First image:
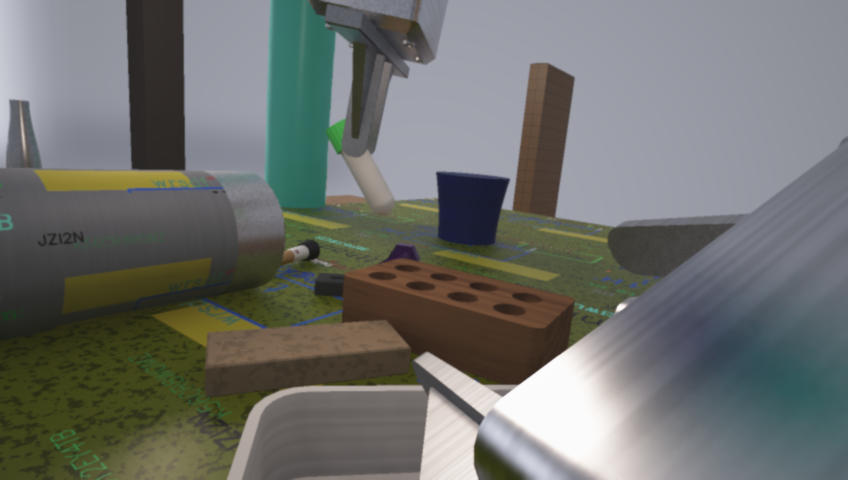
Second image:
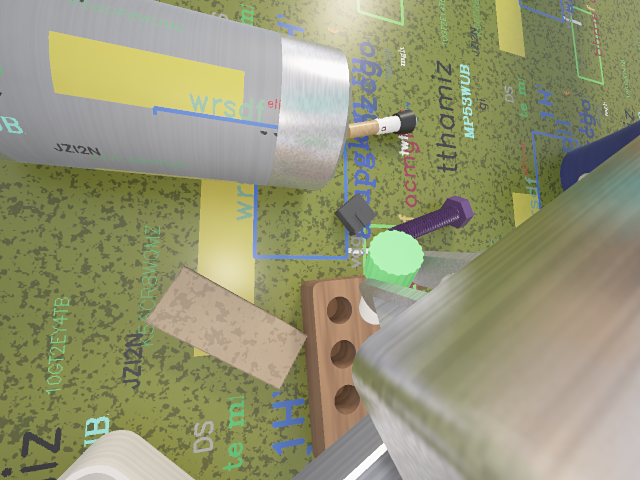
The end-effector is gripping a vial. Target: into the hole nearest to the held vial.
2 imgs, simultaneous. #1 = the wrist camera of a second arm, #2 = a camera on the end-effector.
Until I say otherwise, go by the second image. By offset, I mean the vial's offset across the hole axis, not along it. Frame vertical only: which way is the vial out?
Toward the top

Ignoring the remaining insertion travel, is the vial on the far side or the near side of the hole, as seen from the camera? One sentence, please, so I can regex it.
It is on the far side.

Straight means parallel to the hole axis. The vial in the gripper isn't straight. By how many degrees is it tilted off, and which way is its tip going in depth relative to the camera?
26°, tip away from the camera

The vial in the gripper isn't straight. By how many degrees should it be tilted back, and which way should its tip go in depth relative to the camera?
26°, tip toward the camera

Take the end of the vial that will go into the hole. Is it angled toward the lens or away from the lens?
Away from the lens

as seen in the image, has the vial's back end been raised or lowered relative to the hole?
it's been raised.

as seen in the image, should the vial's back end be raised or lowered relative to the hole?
it should be lowered.

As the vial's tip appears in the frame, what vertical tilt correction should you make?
Tip tilted up
